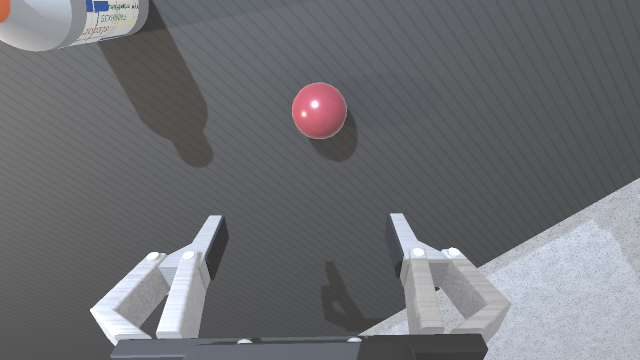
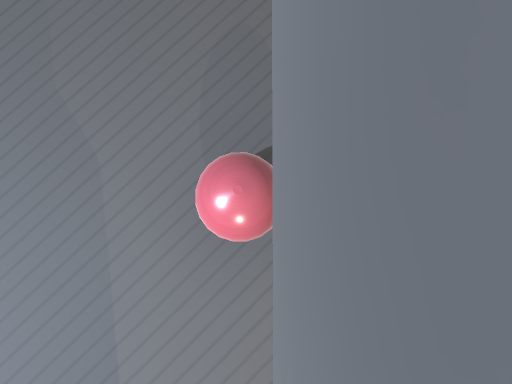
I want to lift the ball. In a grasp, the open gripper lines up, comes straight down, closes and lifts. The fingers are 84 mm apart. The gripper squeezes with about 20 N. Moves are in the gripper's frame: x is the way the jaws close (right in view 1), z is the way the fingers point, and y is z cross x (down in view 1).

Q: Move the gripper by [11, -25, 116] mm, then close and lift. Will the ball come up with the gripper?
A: Yes

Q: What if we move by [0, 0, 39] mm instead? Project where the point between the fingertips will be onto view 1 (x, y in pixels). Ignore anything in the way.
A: [308, 186]

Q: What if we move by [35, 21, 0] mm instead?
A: [369, 254]
